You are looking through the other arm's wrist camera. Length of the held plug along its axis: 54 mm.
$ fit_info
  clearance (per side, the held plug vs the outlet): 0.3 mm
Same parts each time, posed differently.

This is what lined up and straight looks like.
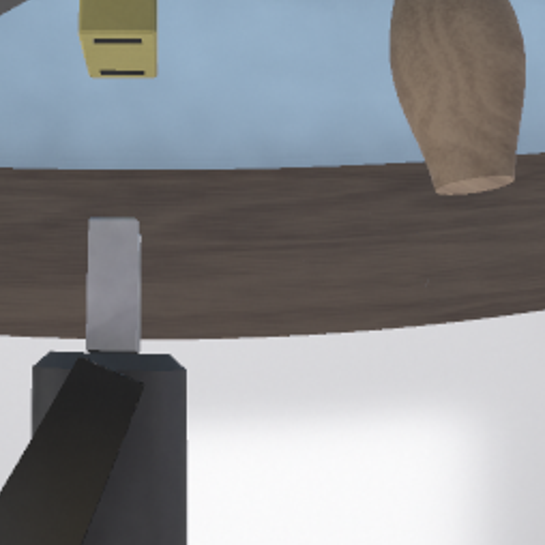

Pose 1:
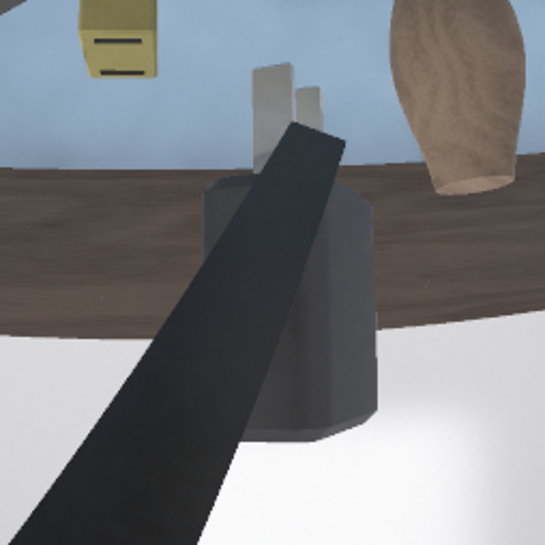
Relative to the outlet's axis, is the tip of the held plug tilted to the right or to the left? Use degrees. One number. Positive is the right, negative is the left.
1
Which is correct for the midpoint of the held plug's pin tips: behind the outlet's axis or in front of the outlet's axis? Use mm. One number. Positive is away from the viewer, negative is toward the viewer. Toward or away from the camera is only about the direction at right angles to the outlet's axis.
9.6
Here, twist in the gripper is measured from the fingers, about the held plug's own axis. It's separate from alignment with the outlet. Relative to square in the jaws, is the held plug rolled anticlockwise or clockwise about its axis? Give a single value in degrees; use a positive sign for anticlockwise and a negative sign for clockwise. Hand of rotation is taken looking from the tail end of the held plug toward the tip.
30
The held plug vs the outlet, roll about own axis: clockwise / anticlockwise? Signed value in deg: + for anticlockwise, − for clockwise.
29
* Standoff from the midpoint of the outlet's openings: 0.3 mm

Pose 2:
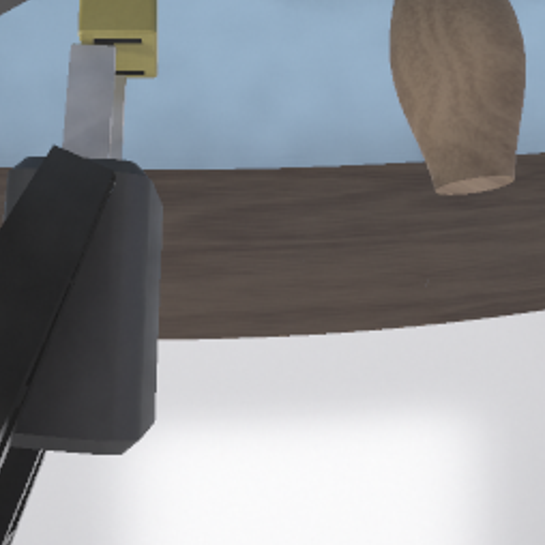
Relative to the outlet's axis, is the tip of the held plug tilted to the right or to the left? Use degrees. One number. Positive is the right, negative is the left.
2
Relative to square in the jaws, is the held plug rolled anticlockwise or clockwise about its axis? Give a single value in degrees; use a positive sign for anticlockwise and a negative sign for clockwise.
3
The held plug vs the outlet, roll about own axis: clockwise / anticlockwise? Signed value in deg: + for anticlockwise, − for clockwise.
4
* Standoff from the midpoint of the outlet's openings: 0.4 mm
